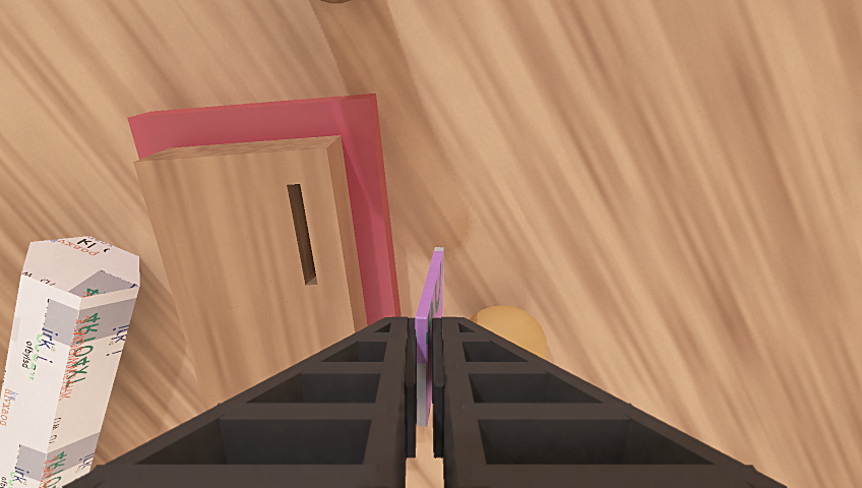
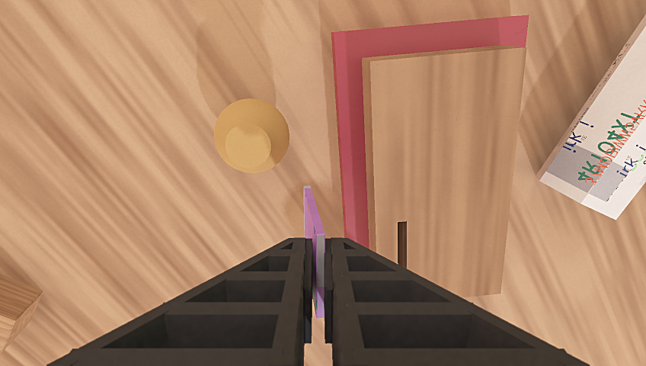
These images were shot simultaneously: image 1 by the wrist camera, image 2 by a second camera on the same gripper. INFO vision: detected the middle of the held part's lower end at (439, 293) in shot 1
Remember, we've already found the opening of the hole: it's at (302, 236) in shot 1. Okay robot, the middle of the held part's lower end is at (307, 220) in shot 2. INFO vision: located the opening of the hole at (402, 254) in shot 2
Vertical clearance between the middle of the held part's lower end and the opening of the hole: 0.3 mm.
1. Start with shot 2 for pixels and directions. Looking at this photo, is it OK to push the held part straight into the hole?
No. Tilt the held part's tail end 4° left, pivoting on its leading end. Roll it 5° counterclockwise, as seen from its tail end. Move the held part 26.8 mm right and 22.0 mm to the far side. Then slide it straight in.

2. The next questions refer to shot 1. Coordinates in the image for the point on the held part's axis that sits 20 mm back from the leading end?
(429, 339)

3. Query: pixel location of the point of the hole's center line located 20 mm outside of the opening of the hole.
(275, 273)

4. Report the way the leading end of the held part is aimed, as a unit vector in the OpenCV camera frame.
[0.13, -0.38, 0.92]

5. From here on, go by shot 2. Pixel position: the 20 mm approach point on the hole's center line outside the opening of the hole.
(419, 291)

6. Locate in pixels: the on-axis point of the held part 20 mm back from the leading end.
(314, 252)

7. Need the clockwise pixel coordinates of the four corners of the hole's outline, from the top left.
(397, 222), (406, 221), (406, 285), (398, 286)

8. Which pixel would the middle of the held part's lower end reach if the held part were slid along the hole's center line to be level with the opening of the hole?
(307, 220)

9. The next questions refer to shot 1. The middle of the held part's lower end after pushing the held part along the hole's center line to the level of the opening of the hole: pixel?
(439, 292)
